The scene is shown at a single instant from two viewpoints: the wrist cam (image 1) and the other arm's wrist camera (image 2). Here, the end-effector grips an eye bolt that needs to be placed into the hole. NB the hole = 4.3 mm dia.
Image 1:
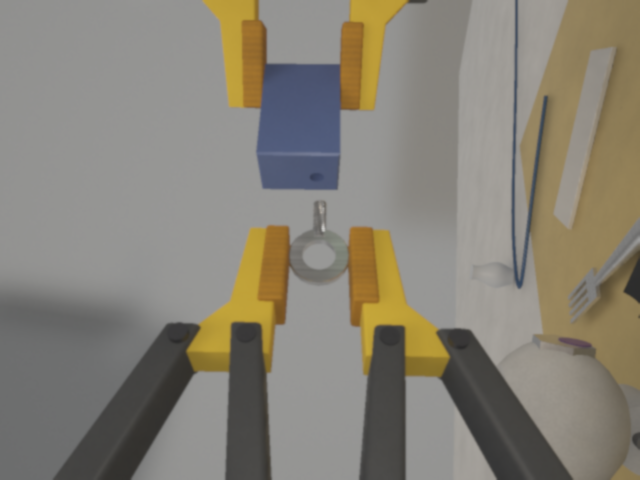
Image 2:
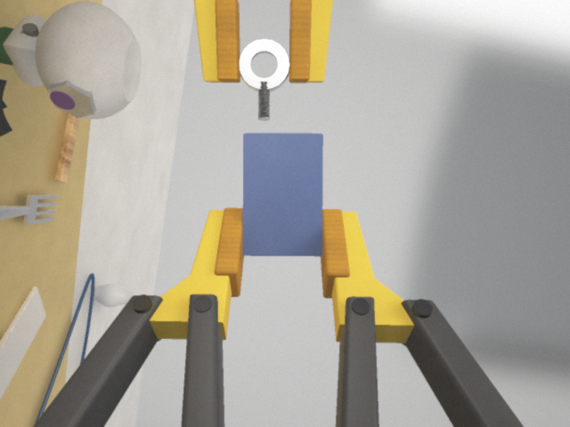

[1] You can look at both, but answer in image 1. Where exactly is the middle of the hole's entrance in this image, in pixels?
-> [316, 177]
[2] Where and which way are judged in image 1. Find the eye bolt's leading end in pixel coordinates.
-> [319, 203]
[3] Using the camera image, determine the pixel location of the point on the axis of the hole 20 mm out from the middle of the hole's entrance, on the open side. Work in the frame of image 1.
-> [315, 235]
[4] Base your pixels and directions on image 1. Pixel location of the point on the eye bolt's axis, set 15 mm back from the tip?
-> [319, 247]
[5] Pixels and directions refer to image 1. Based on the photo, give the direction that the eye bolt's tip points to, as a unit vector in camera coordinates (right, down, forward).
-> [0.02, -0.88, 0.48]
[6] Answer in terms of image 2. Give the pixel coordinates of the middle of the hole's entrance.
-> [266, 139]
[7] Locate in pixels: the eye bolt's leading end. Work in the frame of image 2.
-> [264, 119]
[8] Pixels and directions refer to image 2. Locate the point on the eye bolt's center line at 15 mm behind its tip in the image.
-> [264, 73]
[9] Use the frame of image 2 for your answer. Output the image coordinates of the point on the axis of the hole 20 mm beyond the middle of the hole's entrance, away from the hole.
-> [267, 76]
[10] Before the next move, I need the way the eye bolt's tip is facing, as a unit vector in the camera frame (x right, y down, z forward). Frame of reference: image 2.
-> [-0.01, 1.00, 0.01]
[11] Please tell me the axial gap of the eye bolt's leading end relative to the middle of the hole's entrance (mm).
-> 7.0 mm
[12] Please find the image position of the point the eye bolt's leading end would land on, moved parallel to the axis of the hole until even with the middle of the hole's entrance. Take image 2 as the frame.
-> [263, 141]
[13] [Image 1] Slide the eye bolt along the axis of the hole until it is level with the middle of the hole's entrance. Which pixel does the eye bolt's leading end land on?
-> [320, 184]
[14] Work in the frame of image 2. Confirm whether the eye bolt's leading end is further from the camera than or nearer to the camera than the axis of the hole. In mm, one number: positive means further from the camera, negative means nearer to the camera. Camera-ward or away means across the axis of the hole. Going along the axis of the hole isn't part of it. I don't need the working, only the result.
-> 3.3
